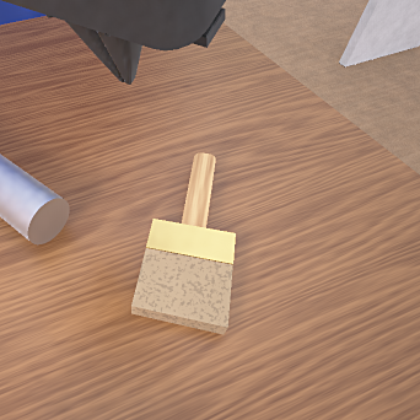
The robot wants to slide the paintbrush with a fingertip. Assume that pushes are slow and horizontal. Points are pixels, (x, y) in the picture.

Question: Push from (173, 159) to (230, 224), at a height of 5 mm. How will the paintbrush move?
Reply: It slides, and turns clockwise by about 35° (seen from above).
